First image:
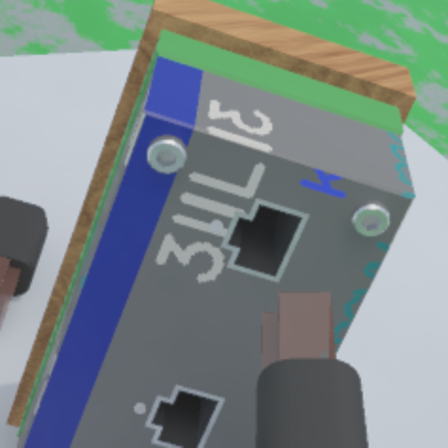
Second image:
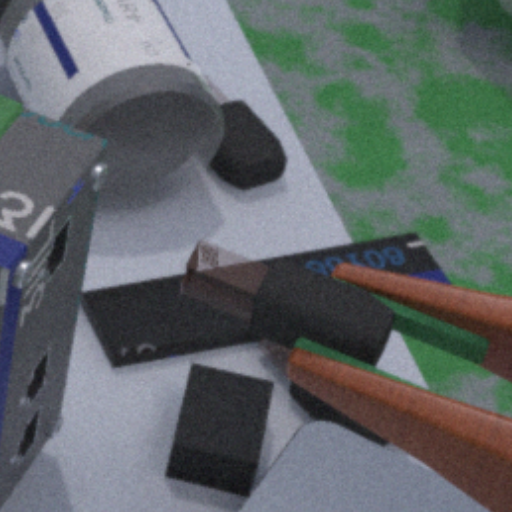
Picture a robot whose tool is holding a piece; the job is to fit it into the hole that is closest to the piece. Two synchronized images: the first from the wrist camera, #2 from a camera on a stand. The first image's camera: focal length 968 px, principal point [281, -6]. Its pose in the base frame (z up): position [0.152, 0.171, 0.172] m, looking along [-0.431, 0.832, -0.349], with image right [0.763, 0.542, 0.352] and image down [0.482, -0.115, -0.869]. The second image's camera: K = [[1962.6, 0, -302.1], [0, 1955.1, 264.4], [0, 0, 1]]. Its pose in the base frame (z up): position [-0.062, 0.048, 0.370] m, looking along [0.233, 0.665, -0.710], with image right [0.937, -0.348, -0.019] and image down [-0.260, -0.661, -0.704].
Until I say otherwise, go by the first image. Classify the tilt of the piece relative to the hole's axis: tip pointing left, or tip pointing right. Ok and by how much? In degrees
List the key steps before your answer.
Tip at [304, 327]
10 mm back along its center line: [306, 384]
If it were straight, that would be at [306, 384]
The difference has a component of 0.0 px right
At about 8.25 px/mm, that's 0.0 / 8.25 = 0.0 mm
Its tail end leans asin(0.0 / 10) = 0° that way
=> 0°
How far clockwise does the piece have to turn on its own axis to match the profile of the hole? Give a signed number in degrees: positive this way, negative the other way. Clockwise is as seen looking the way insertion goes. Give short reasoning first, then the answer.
Across its tip, its midline runs from [270, 327] to [338, 326]
Matched to the hole, that would run from [272, 317] to [335, 336]
So it's rolled about 20° counterclockwise
=> 20
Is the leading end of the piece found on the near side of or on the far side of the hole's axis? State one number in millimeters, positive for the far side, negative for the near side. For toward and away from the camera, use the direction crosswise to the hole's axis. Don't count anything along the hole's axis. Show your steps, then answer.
The first image: tip at [304, 327], hole at [267, 241]
The second image: tip at [192, 265], hole at [59, 248]
Let g be the gap along the axis, d the offset away from the first image's camera, and s the offset to the right in the first image
s ≈ 5.0 mm
In the first image it looks 10.9 mm out along the axis: 0.59 g + 0.81 d - 0.02 s = 10.9
In the second image it looks 25.2 mm out along the axis: 0.97 g + 0.23 d + 0.1 s = 25.2
Solving: g = 26.9 mm, d = -6.0 mm
=> -6.0
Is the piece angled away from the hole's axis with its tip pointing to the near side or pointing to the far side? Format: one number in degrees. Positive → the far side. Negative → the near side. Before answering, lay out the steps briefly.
Tip at [304, 327]
10 mm back along its center line: [306, 384]
If it were straight, that would be at [306, 384]
The difference has a component of 0.0 px to the far side
At about 6.4 px/mm, that's 0.0 / 6.4 = 0.0 mm
Its tail end leans asin(0.0 / 10) = 0° that way
=> 0
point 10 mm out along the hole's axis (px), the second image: [103, 267]
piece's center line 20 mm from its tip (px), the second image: [288, 304]
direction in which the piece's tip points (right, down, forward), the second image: [-0.83, -0.38, 0.40]
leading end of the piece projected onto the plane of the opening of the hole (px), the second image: [68, 215]
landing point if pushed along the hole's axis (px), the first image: [299, 207]
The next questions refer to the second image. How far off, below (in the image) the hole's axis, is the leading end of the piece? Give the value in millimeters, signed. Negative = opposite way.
-7.1
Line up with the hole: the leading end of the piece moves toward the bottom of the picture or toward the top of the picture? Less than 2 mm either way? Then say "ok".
down
